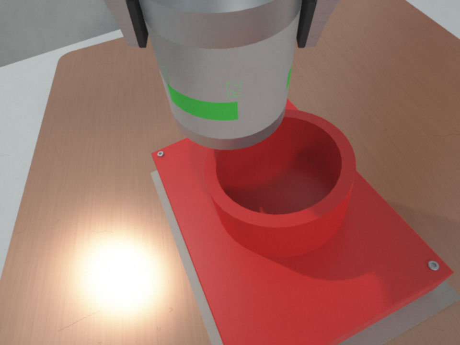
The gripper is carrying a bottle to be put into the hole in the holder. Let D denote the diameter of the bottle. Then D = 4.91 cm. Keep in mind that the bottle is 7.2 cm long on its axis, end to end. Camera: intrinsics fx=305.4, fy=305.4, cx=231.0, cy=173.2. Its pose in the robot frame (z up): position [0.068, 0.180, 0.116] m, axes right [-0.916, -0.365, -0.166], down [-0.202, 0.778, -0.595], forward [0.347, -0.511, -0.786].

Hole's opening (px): (276, 159)
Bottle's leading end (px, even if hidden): (228, 107)
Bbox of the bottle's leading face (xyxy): [178, 73, 279, 148]
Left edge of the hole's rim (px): (215, 169)
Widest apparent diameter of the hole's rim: 126 px
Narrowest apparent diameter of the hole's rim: 97 px
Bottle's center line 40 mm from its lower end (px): (222, 21)
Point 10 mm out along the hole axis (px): (275, 144)
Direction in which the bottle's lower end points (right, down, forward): [0.04, 0.53, 0.85]
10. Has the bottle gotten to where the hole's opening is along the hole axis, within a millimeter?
No
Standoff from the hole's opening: 16.3 mm
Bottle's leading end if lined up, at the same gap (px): (274, 134)
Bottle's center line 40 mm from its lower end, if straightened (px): (208, 17)
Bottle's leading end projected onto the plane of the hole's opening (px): (234, 133)
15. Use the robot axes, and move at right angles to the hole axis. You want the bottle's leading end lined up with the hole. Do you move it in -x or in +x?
-x
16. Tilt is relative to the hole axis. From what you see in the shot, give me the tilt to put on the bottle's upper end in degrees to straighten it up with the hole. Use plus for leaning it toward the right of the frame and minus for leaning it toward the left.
-7°
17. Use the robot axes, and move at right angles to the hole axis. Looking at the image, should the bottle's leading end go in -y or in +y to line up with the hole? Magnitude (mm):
+y, 11.0 mm
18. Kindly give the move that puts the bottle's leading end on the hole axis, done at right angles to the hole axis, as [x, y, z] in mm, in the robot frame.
[-24.2, 11.0, 0.0]
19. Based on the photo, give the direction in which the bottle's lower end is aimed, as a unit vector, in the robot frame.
[0.15, -0.04, -0.99]
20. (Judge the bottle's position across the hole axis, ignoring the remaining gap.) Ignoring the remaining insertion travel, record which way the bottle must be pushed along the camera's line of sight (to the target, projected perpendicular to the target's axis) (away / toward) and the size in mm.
Toward, 20.5 mm
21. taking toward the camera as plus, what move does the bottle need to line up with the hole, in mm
+20.5 mm
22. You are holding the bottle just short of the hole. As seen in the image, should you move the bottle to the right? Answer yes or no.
Yes
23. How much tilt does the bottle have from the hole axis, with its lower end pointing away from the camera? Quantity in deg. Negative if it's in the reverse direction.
6
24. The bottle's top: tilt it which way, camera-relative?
Away from the camera.
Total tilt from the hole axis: 9°
